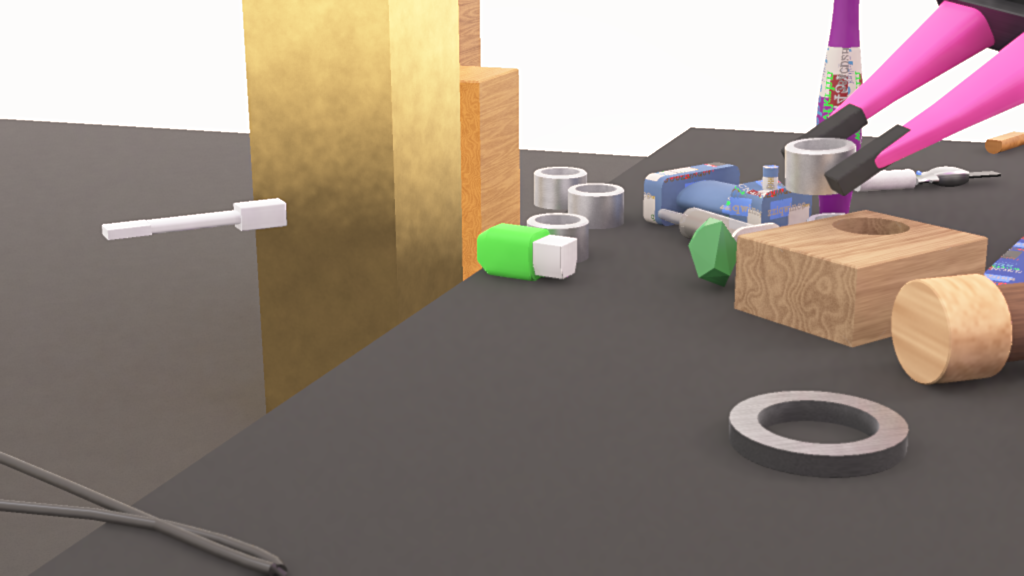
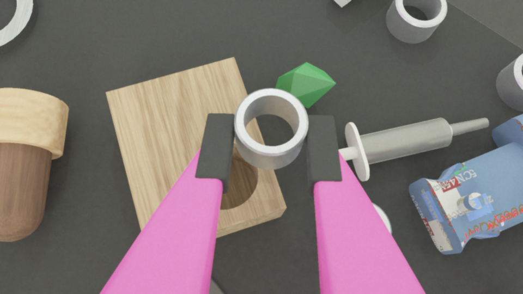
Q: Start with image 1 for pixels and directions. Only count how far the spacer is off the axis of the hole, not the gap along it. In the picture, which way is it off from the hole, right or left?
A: left
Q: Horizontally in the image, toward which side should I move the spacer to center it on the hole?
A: The right.
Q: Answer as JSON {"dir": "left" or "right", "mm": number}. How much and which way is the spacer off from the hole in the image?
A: {"dir": "left", "mm": 19.5}
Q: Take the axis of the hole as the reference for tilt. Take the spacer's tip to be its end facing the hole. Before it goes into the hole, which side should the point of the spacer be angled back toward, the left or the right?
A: It should be angled back toward the left.
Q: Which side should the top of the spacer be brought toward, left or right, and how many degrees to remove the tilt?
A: Right, 3°
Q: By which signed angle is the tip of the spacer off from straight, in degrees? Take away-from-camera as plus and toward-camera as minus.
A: +2°
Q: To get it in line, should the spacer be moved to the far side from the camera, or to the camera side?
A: To the camera side, 9.0 mm.
